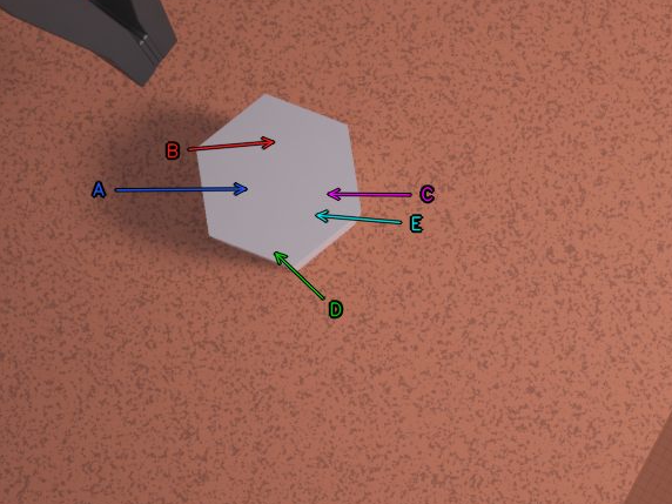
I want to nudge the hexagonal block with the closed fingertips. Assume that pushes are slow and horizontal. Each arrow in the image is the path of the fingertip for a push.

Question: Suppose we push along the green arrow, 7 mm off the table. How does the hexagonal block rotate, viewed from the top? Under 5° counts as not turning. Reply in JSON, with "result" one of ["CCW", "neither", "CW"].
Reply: {"result": "CW"}
